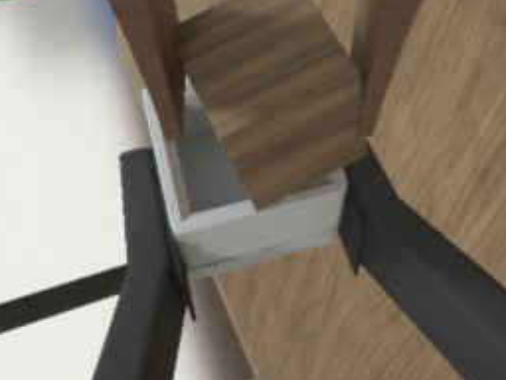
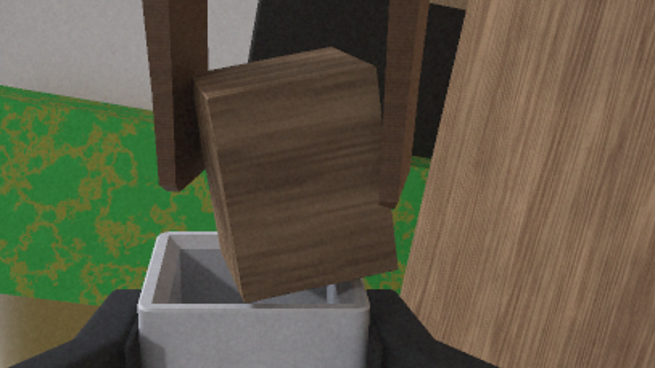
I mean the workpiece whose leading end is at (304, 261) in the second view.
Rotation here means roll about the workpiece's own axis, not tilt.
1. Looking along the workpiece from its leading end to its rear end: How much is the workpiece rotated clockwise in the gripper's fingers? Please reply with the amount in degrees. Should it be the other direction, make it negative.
25
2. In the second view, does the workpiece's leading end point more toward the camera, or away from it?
away
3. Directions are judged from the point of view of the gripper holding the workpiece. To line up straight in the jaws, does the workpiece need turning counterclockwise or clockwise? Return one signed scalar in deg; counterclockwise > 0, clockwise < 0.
-25
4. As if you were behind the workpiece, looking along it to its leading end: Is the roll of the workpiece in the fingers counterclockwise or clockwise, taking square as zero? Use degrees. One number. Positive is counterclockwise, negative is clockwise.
25
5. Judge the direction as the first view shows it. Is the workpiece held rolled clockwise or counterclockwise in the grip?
counterclockwise
